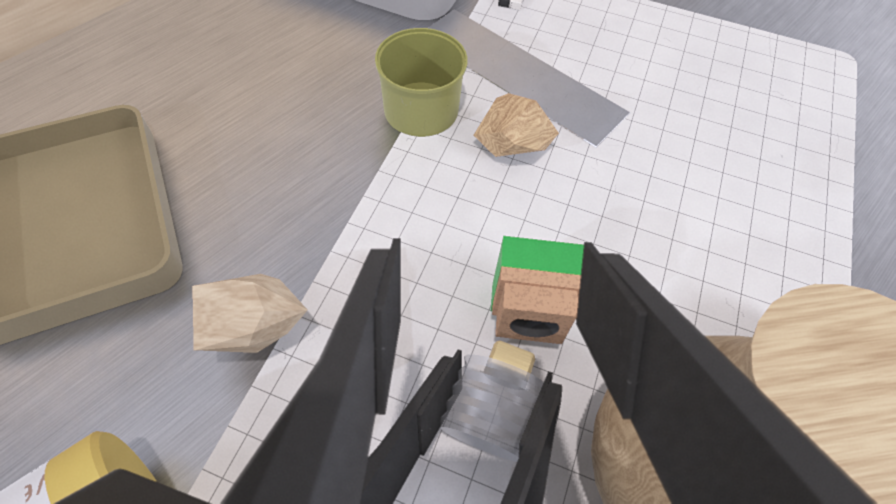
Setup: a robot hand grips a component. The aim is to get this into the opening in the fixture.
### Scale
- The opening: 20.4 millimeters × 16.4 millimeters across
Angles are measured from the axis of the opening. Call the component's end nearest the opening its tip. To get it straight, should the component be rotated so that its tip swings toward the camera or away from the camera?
Away from the camera
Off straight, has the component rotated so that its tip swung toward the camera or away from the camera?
Toward the camera
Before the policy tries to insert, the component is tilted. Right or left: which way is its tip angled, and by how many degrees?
Right, 16 degrees
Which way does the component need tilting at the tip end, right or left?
Left
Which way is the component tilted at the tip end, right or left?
Right
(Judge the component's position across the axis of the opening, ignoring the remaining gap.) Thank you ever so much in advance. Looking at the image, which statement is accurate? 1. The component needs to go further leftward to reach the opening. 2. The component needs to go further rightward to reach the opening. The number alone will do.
2
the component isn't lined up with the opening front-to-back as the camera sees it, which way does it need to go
back, away from the camera
